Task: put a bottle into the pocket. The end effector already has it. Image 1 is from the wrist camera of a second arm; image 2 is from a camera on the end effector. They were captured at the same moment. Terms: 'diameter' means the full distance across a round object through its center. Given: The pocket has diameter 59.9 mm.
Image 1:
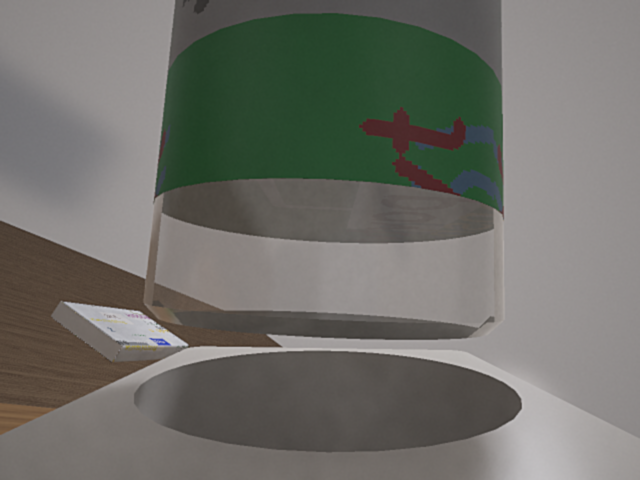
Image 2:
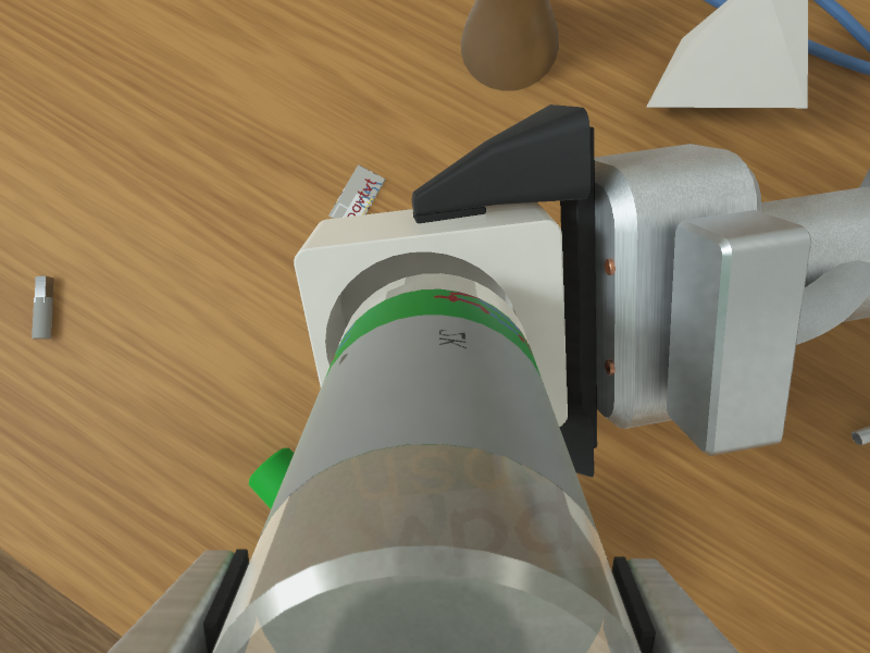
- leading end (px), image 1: (323, 320)
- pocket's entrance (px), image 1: (327, 379)
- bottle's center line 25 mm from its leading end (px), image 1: (330, 173)
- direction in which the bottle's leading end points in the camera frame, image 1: [-0.05, 0.99, -0.13]
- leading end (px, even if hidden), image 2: (434, 362)
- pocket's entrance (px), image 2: (423, 346)
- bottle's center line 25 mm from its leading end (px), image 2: (433, 403)
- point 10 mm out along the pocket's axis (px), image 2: (423, 360)
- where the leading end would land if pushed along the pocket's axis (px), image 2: (434, 347)
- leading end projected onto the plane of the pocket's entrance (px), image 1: (322, 384)

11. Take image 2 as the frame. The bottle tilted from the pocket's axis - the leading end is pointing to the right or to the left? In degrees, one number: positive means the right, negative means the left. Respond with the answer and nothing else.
1

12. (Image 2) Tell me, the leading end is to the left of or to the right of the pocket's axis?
right

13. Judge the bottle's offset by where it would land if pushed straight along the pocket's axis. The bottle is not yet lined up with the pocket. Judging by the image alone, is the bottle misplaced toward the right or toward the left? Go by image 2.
Toward the right

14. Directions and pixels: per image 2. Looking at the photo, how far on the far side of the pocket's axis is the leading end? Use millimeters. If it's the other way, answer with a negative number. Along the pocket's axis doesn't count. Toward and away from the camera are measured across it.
0.5

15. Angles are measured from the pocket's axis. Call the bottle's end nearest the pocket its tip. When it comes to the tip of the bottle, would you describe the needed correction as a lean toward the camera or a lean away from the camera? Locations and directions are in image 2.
Toward

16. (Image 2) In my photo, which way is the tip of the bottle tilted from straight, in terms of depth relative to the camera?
Away from the camera
